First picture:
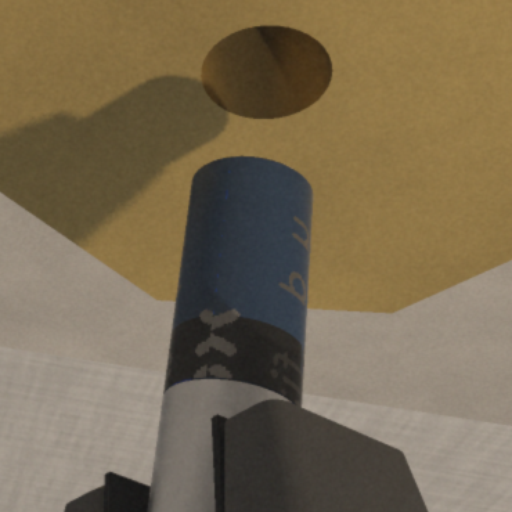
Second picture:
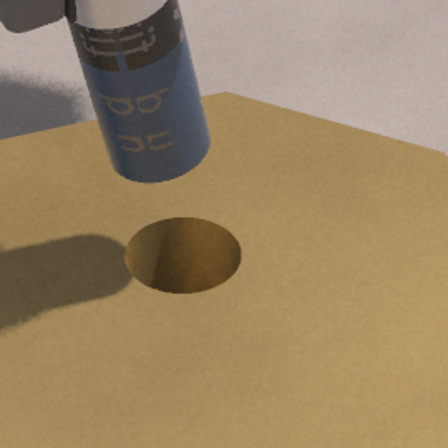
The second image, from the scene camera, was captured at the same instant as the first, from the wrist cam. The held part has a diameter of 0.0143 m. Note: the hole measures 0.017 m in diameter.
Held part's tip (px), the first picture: [252, 187]
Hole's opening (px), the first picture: [266, 73]
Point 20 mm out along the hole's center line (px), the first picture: [277, 193]
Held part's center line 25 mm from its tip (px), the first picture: [232, 391]
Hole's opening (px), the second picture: [183, 254]
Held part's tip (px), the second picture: [160, 148]
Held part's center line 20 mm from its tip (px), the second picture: [129, 34]
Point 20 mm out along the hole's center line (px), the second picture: [180, 142]
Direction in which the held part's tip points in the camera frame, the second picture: [0.18, 0.61, 0.77]
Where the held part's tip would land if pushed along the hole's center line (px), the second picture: [163, 252]
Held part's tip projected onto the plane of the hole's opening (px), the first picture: [244, 77]

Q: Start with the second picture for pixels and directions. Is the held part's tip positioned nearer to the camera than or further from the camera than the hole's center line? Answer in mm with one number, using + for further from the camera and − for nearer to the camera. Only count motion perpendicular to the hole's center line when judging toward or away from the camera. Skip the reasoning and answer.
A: 0.6

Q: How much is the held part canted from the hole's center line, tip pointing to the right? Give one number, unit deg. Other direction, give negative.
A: 10

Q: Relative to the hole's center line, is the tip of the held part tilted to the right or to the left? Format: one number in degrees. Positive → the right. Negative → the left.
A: 10

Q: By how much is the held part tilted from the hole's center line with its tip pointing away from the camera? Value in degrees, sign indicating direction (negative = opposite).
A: 5

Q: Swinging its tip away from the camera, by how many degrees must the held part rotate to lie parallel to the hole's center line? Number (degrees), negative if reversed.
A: -5
